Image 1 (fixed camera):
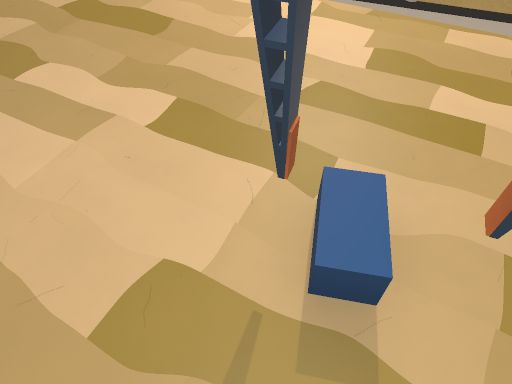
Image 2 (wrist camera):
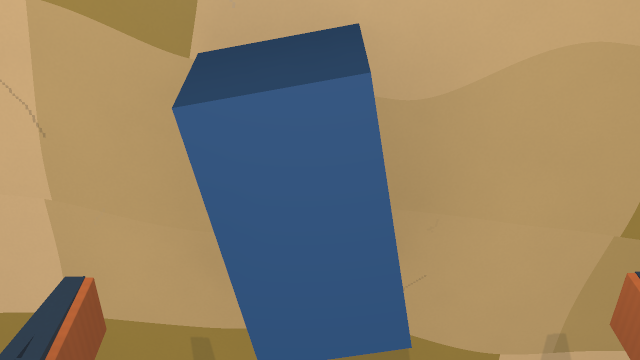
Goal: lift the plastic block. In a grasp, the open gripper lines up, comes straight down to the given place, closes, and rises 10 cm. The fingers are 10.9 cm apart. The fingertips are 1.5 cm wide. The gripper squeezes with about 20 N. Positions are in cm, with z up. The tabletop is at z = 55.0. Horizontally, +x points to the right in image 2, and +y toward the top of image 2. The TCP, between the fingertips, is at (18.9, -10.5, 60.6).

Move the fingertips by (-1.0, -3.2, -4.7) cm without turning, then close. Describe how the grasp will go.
It's held firmly, and lifts cleanly.

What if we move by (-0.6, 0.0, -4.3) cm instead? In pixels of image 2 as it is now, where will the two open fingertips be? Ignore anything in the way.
(124, 194) and (525, 191)
